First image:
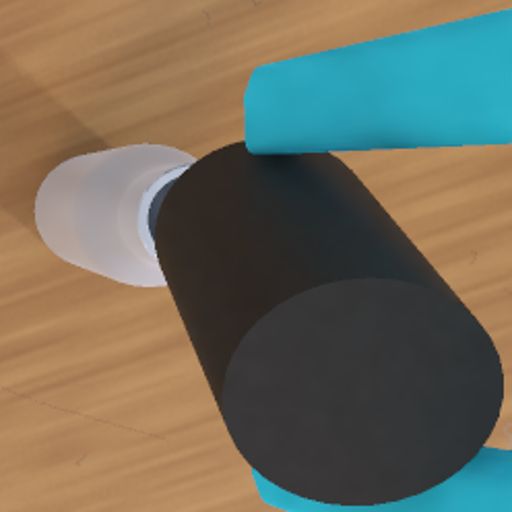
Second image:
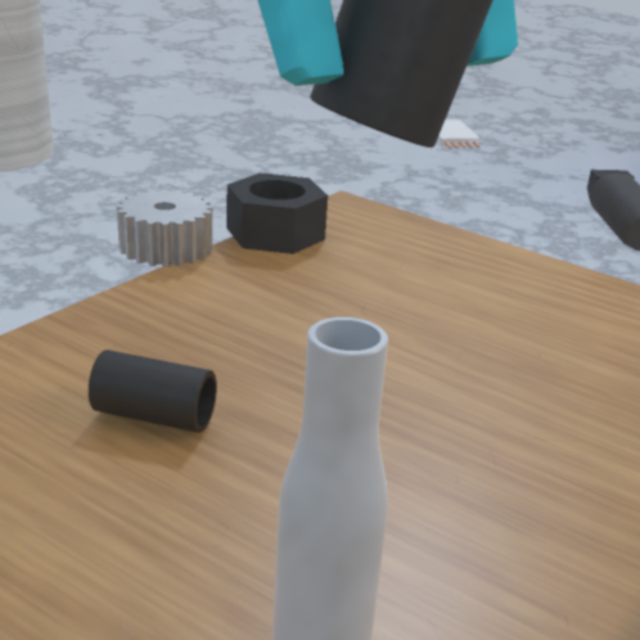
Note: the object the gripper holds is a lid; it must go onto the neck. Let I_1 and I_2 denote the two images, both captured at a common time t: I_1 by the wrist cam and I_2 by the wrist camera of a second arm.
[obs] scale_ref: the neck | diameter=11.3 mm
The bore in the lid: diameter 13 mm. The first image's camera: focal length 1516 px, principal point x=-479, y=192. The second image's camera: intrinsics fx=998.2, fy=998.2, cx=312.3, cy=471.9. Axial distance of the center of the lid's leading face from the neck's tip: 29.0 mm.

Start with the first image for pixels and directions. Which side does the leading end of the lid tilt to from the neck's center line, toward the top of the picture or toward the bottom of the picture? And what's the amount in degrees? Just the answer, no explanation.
Up, 20°

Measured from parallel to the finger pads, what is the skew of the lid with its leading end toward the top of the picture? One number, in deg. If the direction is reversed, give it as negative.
20
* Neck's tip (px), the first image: x=196, y=219
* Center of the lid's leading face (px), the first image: x=261, y=231
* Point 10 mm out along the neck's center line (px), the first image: x=217, y=221
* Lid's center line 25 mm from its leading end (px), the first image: x=343, y=368
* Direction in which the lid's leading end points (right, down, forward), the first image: [0.23, -0.34, 0.91]
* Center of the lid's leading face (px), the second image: x=371, y=123
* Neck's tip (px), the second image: x=348, y=334
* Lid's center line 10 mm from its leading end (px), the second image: x=403, y=39
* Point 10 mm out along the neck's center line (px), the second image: x=353, y=267
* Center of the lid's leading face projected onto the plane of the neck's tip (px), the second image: x=352, y=335
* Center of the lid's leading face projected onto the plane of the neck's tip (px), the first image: x=192, y=224

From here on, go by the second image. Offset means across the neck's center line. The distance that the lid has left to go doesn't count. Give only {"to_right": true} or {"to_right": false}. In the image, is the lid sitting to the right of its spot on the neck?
{"to_right": true}
